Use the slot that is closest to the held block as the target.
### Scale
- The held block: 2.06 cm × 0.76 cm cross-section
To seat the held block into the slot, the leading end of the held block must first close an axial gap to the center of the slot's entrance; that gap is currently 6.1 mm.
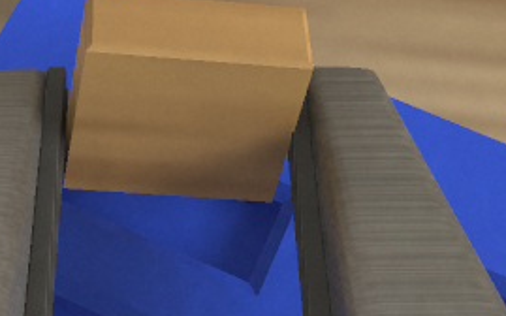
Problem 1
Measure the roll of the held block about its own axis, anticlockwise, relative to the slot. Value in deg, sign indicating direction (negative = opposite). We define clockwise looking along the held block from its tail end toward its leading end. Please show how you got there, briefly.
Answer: Across its leading end, its midline runs from (68, 160) to (263, 173)
Matched to the slot, that would run from (78, 128) to (257, 206)
So it's rolled about 25° anticlockwise
Answer: 25
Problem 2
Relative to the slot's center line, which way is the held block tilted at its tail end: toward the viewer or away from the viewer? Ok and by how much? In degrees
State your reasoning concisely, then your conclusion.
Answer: If it were straight, the held block would be seen about 25° from end-on
It's seen about 39° from end-on
Its tail end leans 39 - 25 = 14° away from the viewer, so its leading end points toward the viewer
Answer: 14 degrees away
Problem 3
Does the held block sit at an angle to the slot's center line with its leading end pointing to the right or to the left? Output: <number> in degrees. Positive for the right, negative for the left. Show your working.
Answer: Leading end at (166, 167)
20 mm back along its center line: (199, 29)
If it were straight, that would be at (173, 70)
The difference has a component of 22.7 px to the right
At about 11.12 px/mm, that's 22.7 / 11.12 = 2.0 mm
Its tail end leans asin(2.0 / 20) = 6° that way, so its leading end points to the left
Answer: -6
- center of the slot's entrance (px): (167, 193)
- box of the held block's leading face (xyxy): [67, 133, 265, 200]
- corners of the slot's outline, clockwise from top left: (89, 114), (284, 197), (249, 276), (49, 188)
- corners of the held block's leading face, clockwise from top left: (69, 133), (260, 147), (265, 200), (67, 187)
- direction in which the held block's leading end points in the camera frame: [-0.16, 0.76, 0.63]
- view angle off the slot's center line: 24 degrees
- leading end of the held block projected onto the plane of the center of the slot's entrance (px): (164, 192)
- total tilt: 15 degrees
